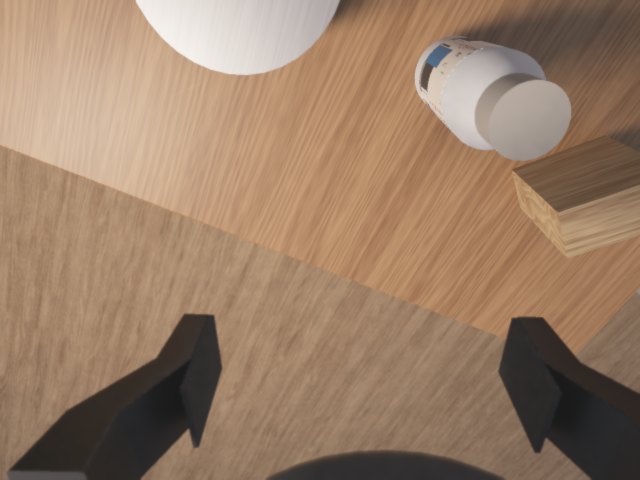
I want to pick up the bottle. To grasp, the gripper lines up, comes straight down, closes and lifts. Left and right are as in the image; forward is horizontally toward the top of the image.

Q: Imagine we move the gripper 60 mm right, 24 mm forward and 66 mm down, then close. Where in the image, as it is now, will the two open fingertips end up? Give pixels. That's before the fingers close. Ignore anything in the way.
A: (386, 196) and (604, 196)

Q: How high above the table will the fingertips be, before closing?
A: 97 mm

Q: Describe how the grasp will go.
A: The fingers miss it, and close on air.
